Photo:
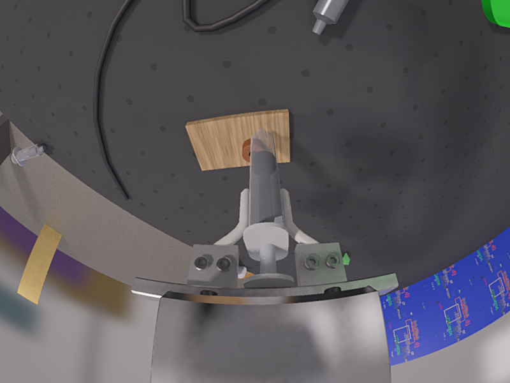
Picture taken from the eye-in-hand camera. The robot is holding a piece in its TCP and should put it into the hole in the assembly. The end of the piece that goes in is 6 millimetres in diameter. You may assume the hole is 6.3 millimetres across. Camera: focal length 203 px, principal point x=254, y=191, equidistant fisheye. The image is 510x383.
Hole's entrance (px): x=253, y=154
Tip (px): x=261, y=131
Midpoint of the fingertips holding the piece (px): x=264, y=190
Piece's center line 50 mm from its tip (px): x=264, y=186
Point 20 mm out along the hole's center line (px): x=252, y=173
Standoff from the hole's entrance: 1.3 mm
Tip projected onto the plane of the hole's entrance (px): x=261, y=130
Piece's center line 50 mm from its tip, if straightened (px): x=264, y=186
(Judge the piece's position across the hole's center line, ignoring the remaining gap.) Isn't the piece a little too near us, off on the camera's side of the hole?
Yes
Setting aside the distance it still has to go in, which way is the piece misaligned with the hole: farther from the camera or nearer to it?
Nearer
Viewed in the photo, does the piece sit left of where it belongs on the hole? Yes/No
No
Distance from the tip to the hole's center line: 21.1 mm
